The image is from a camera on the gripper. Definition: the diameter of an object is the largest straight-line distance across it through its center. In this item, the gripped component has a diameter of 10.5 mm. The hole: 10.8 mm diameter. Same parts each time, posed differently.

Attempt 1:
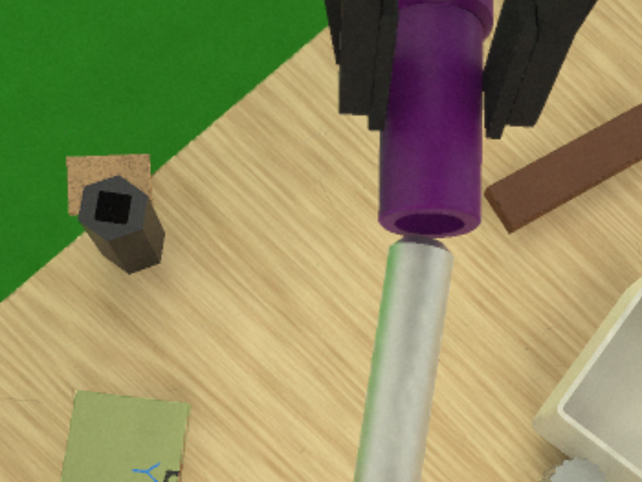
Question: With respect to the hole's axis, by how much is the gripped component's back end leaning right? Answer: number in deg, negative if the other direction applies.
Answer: -8
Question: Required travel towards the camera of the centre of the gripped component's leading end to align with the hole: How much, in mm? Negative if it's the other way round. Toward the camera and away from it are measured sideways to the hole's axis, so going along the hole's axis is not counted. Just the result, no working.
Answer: 5
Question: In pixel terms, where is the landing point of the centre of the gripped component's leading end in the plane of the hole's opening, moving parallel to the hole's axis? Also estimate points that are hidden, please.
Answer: (423, 233)

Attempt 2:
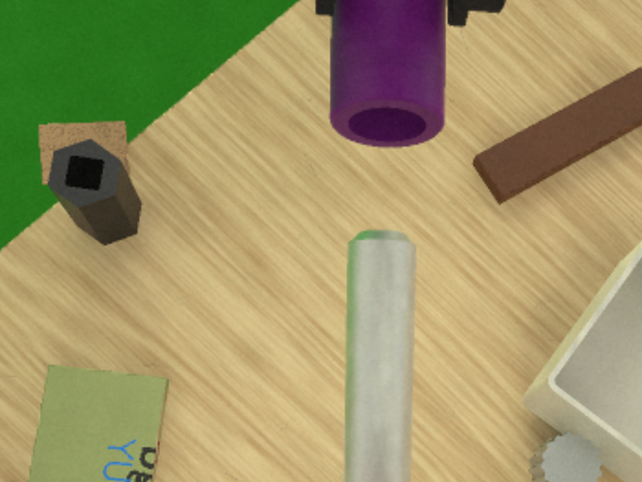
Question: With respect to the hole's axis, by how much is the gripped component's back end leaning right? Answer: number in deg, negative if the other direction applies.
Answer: -1
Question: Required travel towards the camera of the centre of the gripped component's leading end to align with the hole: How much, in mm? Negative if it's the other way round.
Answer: 12
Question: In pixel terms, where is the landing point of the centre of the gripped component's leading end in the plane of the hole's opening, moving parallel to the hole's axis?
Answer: (383, 158)

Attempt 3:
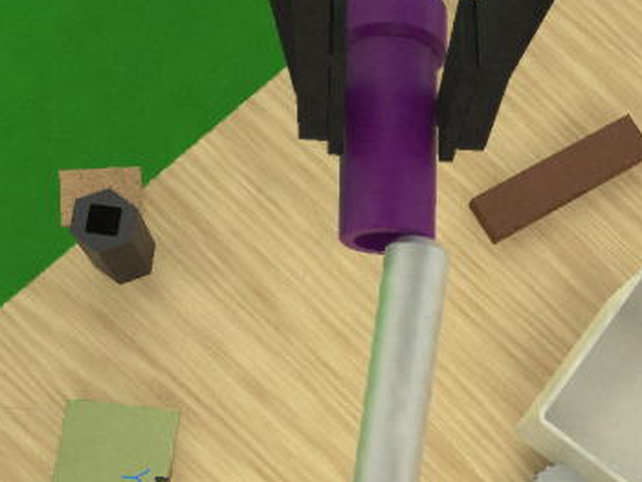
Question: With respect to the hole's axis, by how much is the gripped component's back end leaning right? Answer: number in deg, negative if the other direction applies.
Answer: -7
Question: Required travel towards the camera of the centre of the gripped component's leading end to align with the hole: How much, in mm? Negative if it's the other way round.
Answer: -2
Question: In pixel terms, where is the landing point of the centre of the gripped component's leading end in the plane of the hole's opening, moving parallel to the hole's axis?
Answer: (419, 239)

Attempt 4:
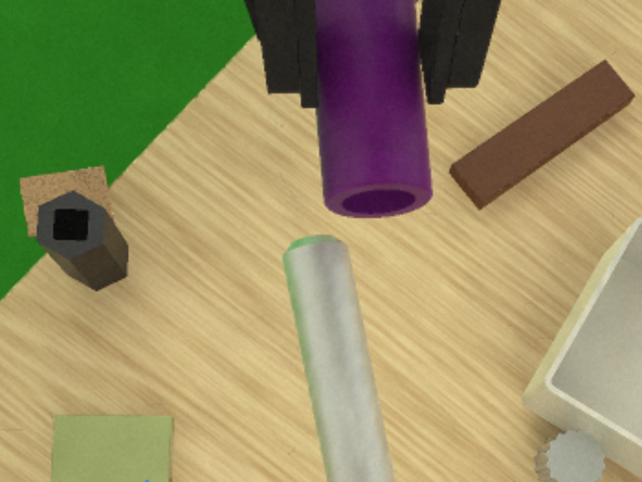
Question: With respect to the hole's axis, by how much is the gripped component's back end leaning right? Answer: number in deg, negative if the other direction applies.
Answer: 6
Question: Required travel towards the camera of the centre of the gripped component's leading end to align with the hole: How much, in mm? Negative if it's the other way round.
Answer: 10
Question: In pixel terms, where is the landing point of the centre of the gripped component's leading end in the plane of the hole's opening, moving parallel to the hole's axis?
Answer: (311, 226)

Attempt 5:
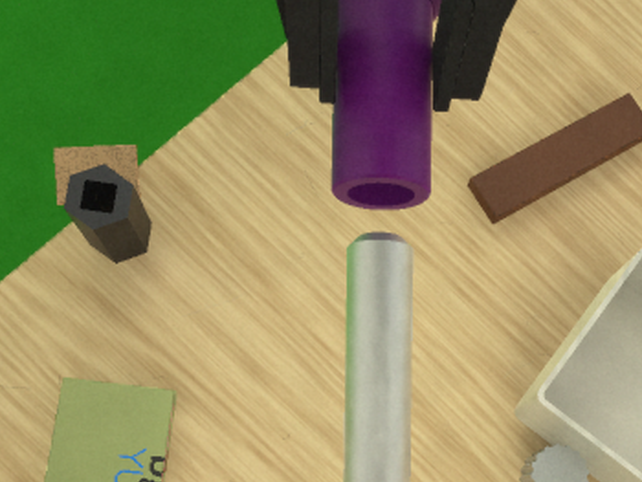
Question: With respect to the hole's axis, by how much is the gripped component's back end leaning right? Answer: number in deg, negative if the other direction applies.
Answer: 0
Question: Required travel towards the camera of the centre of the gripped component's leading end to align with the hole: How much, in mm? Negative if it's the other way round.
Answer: 0
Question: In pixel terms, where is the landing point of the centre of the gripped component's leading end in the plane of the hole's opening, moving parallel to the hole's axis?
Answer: (381, 194)

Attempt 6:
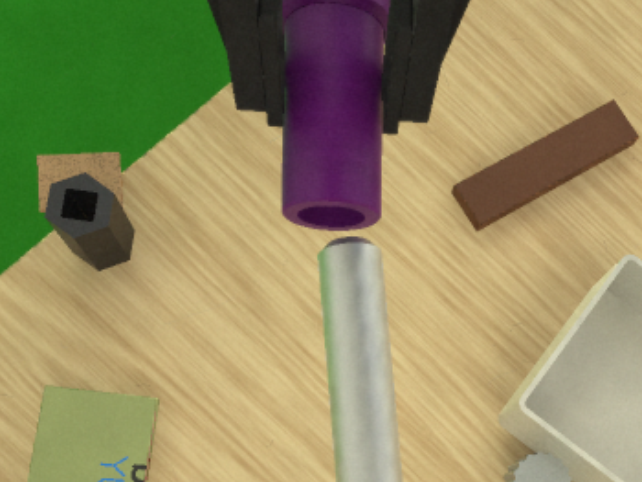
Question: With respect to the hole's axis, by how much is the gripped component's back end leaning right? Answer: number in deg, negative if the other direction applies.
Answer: 6
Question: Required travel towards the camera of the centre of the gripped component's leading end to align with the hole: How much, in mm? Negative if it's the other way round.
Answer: 3
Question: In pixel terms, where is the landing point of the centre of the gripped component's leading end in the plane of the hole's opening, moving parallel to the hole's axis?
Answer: (349, 224)

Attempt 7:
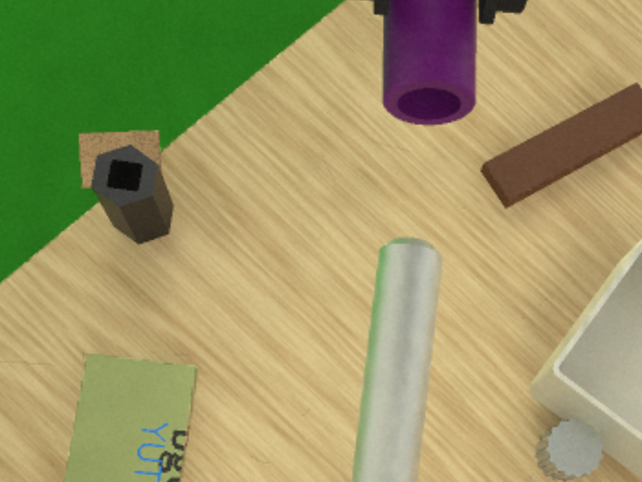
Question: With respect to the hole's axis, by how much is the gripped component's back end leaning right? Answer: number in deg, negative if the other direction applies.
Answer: -6
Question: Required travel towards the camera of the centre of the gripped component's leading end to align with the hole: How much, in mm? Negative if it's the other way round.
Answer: -3
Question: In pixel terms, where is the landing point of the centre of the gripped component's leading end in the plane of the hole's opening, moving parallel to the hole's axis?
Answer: (413, 96)

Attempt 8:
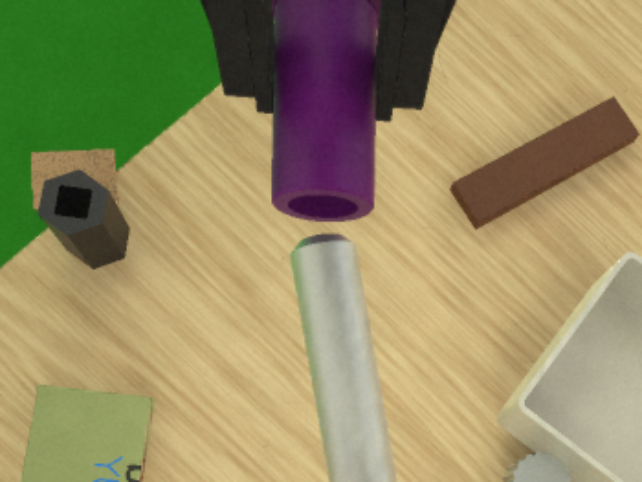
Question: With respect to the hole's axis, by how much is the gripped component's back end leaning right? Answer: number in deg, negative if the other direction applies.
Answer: 11
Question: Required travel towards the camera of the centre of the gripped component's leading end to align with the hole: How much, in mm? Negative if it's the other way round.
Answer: 2
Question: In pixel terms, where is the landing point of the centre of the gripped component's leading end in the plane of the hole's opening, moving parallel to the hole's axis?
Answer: (321, 211)
